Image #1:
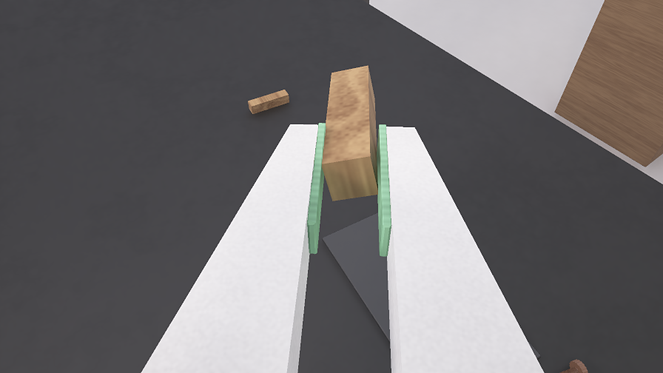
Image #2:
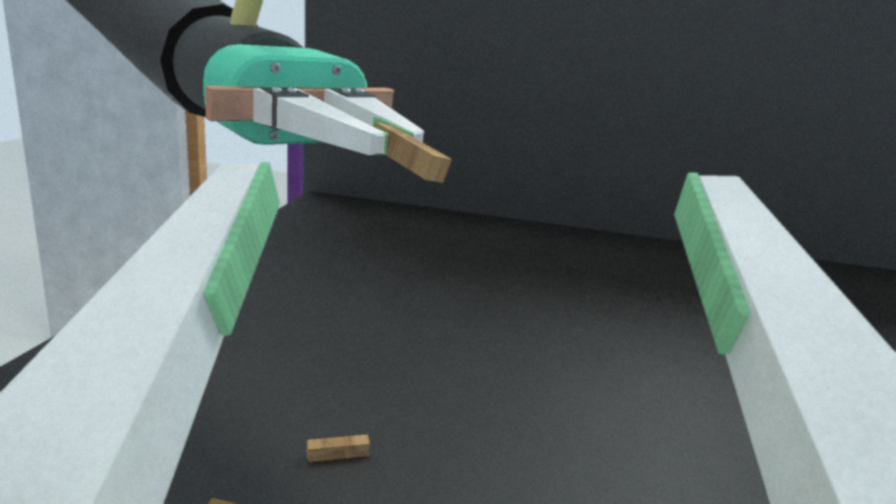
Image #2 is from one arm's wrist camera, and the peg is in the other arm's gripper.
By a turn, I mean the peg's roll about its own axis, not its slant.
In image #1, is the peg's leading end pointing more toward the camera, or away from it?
Away
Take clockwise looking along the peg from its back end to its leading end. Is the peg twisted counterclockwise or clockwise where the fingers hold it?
Counterclockwise
